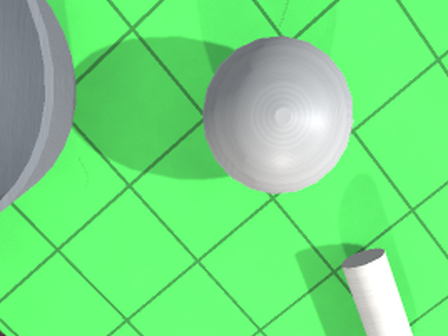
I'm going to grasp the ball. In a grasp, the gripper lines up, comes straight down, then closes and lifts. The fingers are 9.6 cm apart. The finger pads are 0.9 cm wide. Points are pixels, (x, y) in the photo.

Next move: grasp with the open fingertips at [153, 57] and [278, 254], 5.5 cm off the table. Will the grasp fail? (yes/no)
yes
